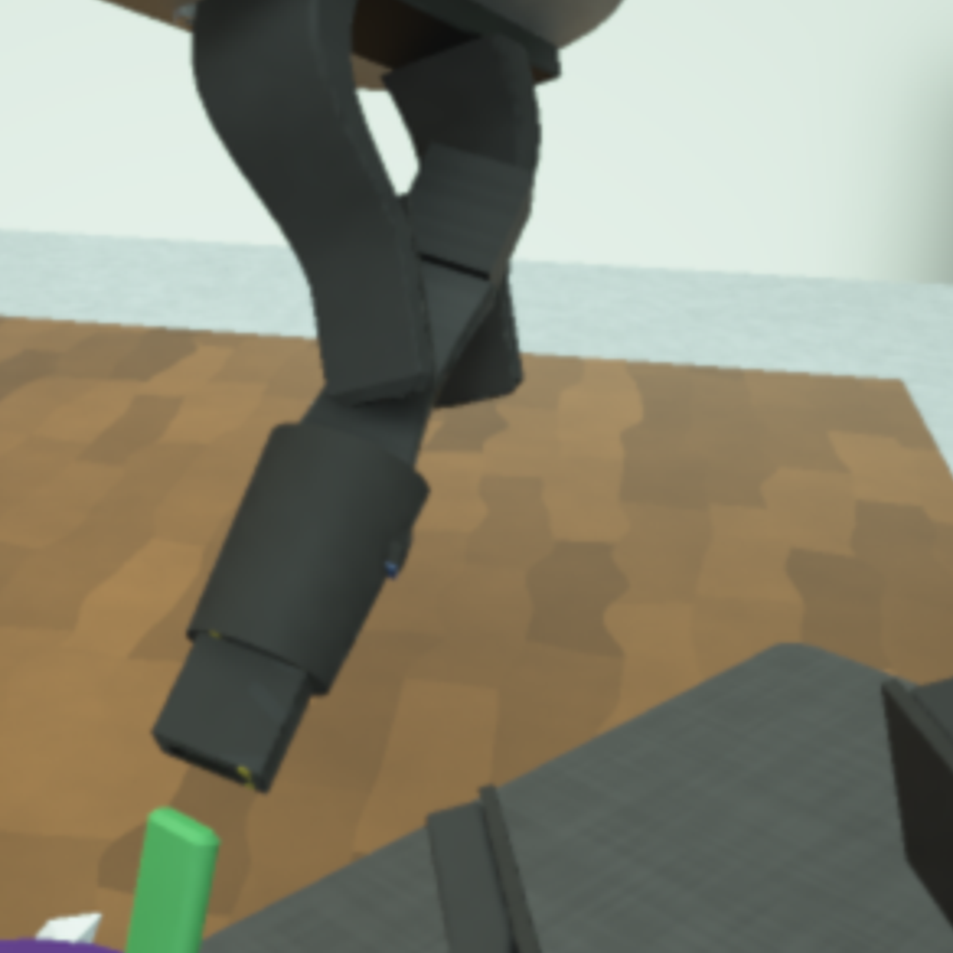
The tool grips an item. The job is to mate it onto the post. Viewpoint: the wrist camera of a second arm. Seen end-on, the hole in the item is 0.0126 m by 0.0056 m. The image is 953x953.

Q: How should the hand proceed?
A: Tilt the item's rear end 15° left and 32° towards the camera, pivoting on its leading end. Turn it 26° clockwise, as seen from its rear end. Move the item 1.9 mm left and 8.6 mm towards the camera. Then guide it straight on.

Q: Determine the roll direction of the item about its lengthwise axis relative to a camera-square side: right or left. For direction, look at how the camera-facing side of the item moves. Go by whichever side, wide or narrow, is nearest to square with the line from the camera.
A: Left

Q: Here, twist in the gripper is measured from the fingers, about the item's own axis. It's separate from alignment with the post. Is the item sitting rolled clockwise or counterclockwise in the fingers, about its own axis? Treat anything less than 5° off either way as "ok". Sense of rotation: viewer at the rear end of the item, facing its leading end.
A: Counterclockwise
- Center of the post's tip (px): (185, 820)
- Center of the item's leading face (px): (209, 764)
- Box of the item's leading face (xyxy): [149, 732, 268, 796]
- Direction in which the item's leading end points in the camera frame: [-0.40, 0.87, -0.28]
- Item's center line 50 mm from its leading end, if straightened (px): (274, 405)
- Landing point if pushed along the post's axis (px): (203, 799)
